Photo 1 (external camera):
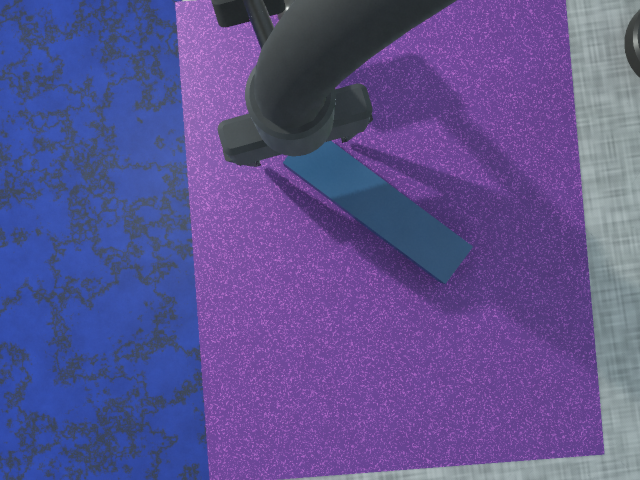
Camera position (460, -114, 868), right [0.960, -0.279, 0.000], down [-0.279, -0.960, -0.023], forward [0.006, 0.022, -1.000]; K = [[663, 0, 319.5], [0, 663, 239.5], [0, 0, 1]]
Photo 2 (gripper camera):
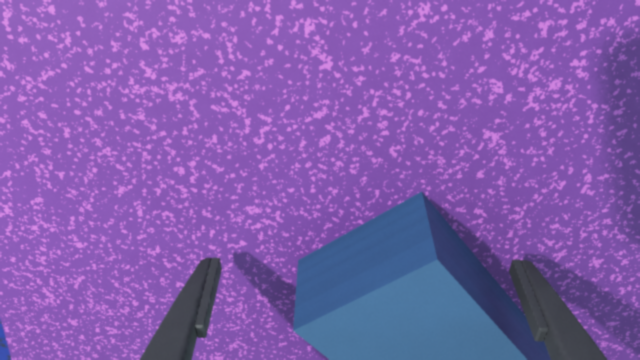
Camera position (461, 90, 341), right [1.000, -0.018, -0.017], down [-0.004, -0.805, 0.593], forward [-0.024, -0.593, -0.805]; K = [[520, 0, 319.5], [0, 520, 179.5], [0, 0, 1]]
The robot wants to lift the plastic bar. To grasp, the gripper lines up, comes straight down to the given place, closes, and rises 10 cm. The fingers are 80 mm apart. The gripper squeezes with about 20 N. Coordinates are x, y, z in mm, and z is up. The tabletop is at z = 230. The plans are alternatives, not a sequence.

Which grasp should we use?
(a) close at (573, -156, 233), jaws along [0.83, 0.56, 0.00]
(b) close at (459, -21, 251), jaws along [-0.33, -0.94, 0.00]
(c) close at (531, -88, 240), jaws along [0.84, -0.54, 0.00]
(a)

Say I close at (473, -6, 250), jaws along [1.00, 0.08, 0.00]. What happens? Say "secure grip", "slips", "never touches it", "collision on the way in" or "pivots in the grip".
slips

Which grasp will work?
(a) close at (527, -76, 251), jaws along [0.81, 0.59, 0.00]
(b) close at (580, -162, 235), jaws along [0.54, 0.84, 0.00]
(a)
